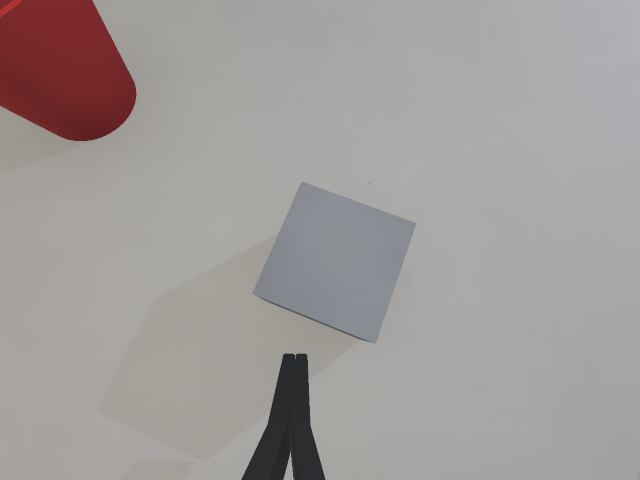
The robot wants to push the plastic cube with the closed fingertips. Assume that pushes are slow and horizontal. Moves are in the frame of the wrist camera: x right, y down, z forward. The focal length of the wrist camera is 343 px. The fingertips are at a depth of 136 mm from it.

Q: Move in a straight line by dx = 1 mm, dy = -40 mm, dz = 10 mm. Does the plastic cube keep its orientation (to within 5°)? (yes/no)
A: no

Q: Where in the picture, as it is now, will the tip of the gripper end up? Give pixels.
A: [301, 267]

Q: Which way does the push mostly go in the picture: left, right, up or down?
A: up

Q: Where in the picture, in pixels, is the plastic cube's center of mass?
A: [334, 268]
